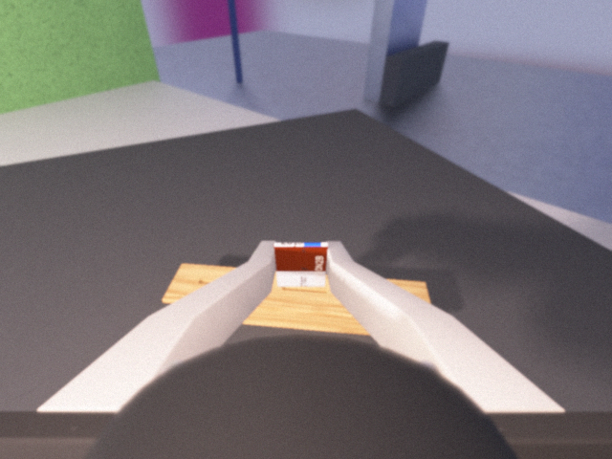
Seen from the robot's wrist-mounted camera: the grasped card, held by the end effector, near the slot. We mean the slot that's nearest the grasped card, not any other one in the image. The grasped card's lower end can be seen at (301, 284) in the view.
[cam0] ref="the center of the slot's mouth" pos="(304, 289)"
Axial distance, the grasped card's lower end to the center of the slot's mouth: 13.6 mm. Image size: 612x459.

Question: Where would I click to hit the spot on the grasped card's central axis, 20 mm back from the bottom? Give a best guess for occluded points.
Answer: (301, 261)
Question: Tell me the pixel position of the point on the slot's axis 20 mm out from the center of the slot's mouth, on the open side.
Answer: (304, 263)
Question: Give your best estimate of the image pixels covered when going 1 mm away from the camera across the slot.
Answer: 1.4
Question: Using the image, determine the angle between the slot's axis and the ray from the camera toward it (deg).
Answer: 41
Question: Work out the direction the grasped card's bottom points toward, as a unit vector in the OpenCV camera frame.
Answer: [0.00, 0.69, 0.73]
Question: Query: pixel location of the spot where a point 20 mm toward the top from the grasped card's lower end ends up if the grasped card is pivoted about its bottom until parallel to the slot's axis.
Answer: (301, 256)
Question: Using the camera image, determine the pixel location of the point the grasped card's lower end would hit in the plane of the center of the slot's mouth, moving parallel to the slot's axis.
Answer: (301, 301)
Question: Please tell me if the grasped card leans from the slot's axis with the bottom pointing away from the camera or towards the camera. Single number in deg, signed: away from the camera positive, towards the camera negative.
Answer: 9
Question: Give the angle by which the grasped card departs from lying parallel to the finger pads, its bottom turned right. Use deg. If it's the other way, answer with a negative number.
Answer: 0
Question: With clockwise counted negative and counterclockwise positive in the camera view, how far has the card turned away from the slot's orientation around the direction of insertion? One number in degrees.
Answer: +6°
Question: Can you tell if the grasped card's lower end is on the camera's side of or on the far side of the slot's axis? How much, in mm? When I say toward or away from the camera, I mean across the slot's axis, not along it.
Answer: 8.8 mm to the camera's side
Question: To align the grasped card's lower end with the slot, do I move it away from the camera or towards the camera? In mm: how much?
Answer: 8.8 mm away
